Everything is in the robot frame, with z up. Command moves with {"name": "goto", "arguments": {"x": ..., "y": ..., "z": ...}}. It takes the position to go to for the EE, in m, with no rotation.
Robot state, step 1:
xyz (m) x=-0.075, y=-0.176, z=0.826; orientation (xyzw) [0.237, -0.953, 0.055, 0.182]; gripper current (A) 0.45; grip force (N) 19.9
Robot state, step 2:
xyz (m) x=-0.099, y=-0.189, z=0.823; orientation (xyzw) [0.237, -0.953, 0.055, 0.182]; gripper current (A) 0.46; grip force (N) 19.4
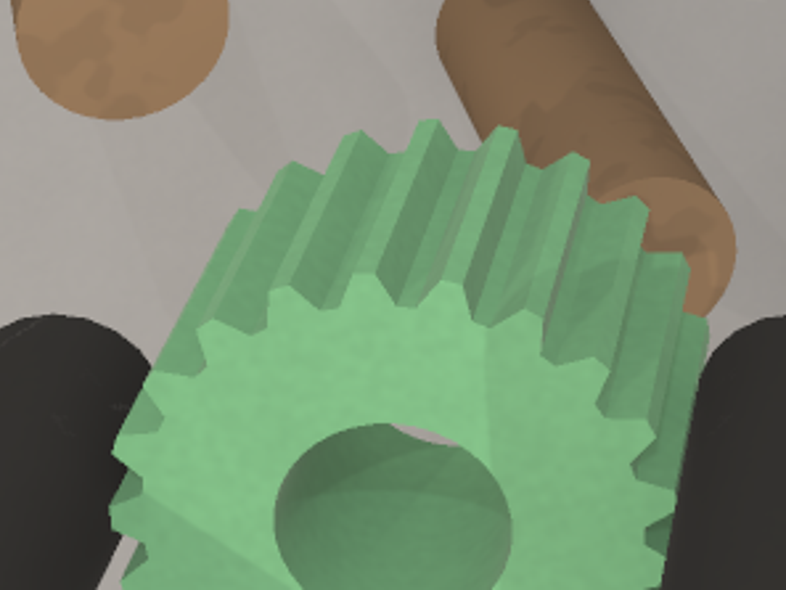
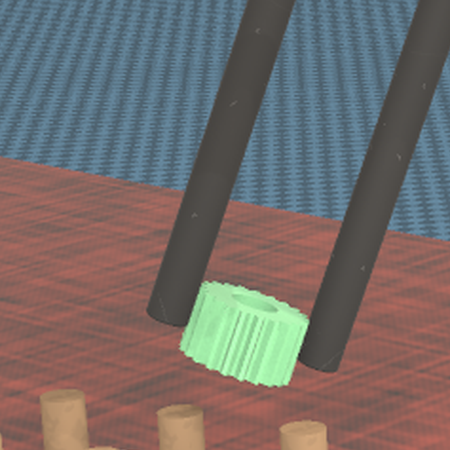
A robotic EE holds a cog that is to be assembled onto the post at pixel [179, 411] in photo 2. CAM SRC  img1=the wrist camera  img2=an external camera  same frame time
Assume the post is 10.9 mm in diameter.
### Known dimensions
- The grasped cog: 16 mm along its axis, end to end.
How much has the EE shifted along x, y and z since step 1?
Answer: x=-0.024, y=-0.013, z=-0.003
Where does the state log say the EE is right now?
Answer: x=-0.099, y=-0.189, z=0.823
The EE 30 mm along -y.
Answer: {"name": "goto", "arguments": {"x": -0.099, "y": -0.219, "z": 0.823}}
